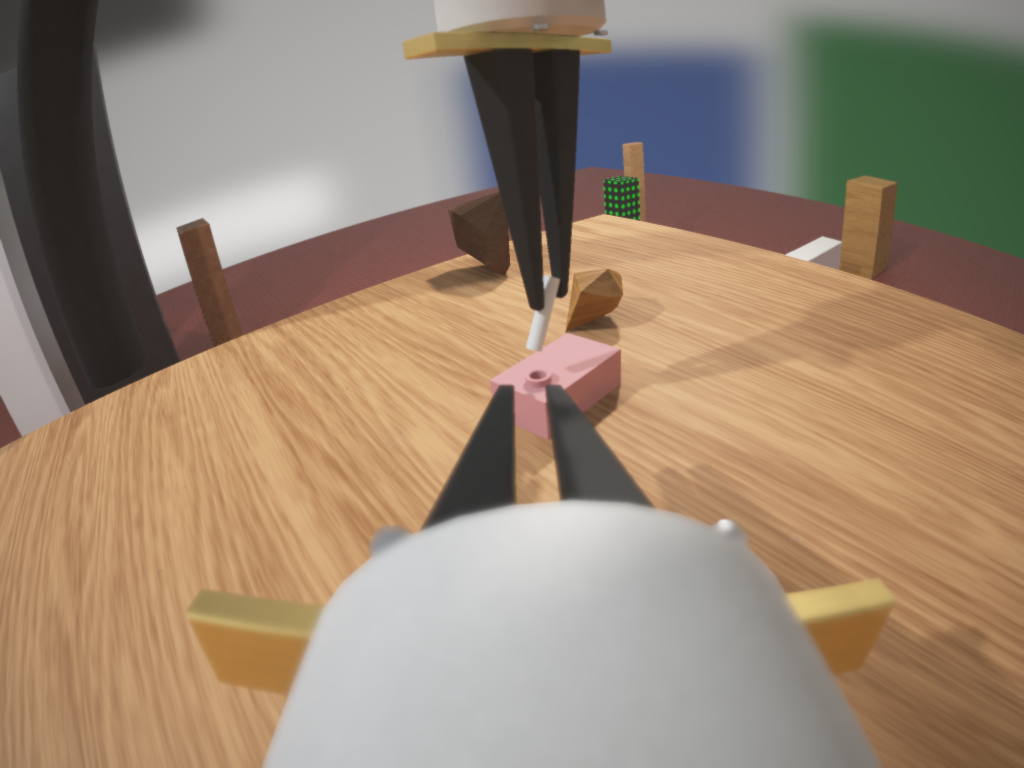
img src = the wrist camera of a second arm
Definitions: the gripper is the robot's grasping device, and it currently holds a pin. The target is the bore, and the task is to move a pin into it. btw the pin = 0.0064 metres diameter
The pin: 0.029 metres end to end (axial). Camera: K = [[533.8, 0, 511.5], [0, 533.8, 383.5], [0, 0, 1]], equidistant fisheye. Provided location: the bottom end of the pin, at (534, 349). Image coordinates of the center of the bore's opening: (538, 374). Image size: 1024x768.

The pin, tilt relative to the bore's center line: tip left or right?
left

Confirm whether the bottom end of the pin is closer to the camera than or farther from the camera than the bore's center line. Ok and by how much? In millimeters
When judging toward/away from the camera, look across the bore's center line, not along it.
3 mm farther

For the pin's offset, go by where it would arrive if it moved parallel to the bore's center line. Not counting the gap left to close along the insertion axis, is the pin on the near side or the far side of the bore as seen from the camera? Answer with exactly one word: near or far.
far

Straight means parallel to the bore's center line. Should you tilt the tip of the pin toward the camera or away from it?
away
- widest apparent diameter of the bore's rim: 17 px
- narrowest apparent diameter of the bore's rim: 8 px
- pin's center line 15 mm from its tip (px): (543, 312)
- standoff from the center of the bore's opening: 10 mm
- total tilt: 29.2°
